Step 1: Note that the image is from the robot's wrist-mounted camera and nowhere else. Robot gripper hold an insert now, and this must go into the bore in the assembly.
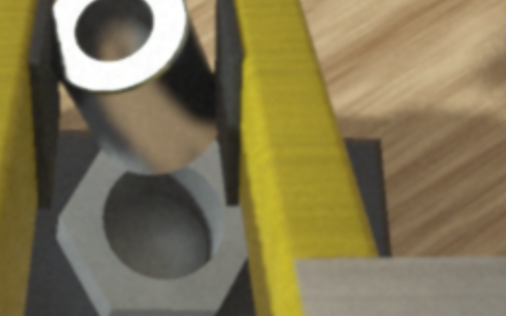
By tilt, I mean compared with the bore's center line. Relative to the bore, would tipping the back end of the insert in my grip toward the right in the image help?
Yes

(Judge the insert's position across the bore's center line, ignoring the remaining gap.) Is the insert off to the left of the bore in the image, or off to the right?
It's off to the left.

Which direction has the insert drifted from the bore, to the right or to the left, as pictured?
It has drifted to the left.

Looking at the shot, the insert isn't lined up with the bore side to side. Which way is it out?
Left

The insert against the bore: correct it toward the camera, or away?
toward the camera
